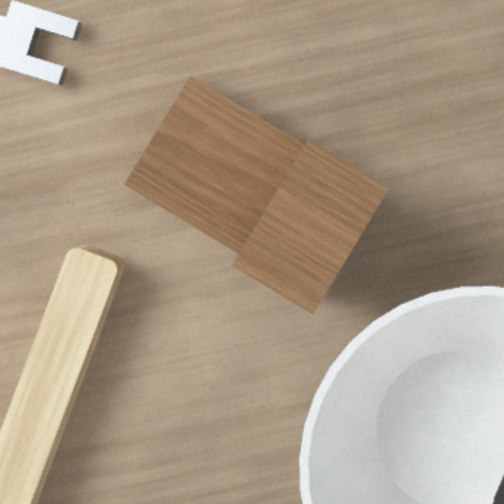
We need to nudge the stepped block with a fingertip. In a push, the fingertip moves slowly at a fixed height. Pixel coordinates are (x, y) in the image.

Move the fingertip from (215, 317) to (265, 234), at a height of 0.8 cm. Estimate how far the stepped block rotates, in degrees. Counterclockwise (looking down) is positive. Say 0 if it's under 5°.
0

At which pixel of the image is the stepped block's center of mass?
(279, 205)

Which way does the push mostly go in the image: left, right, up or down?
up
